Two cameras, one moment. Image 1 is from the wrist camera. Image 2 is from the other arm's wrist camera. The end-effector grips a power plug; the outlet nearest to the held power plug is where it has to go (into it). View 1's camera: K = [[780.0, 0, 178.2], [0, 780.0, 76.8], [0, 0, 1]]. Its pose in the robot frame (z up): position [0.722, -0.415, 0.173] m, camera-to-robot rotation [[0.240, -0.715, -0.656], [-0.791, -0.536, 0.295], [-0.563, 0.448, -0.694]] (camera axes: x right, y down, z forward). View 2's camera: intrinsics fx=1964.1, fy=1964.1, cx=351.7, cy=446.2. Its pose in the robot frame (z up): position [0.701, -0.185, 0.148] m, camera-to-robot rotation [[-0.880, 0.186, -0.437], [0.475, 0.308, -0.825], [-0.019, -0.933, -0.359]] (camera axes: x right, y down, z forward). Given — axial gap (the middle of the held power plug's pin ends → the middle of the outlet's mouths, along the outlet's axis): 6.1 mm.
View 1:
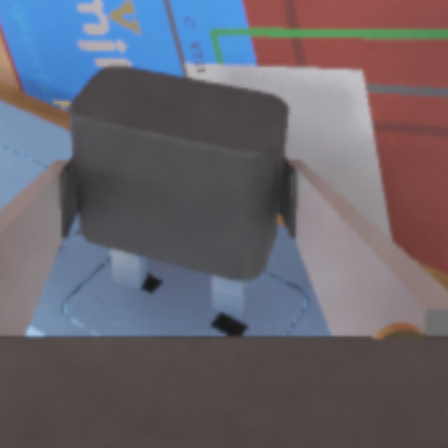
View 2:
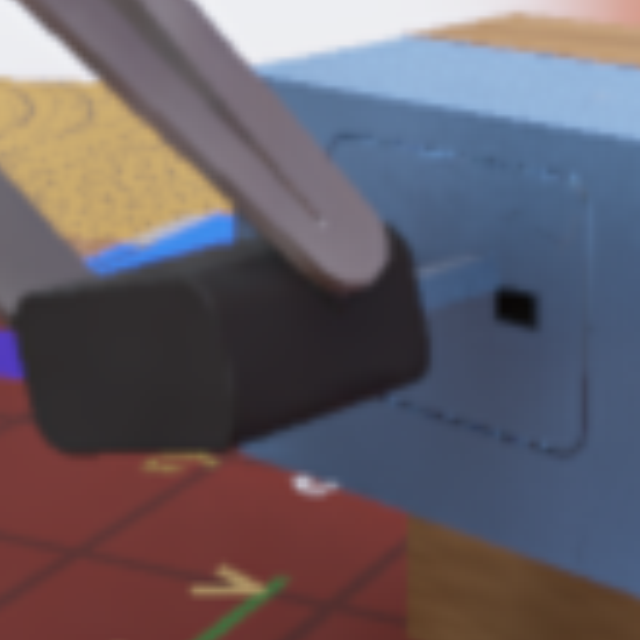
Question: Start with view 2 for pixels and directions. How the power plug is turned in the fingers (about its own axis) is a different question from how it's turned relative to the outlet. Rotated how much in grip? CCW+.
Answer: -19°
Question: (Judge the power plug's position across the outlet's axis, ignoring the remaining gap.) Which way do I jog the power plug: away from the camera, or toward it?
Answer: away
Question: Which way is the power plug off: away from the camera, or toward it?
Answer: toward
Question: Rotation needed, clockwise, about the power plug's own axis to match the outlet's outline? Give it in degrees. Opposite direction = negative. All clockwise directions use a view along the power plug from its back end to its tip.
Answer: +15
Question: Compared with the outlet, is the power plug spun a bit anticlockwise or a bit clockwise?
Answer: anticlockwise
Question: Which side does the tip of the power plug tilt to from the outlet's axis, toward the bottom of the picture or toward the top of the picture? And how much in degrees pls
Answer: 0°
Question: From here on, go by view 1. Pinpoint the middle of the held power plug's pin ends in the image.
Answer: (178, 292)
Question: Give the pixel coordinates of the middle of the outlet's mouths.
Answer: (185, 302)
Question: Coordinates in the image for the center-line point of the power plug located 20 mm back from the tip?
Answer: (178, 222)
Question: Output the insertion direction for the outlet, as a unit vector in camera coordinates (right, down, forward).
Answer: [0.00, 0.84, 0.54]
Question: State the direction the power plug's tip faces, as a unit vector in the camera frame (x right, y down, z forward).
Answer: [0.00, 0.84, 0.54]
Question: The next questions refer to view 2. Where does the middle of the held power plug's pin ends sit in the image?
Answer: (417, 278)
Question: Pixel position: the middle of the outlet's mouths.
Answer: (451, 291)
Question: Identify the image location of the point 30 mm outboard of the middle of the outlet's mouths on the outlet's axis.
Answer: (280, 346)
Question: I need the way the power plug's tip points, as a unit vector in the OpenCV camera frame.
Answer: [0.70, -0.27, 0.66]
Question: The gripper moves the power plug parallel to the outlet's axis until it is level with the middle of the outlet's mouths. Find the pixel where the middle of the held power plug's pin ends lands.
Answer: (450, 267)
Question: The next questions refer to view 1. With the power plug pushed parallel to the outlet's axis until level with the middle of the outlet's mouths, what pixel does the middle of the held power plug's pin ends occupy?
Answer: (178, 312)
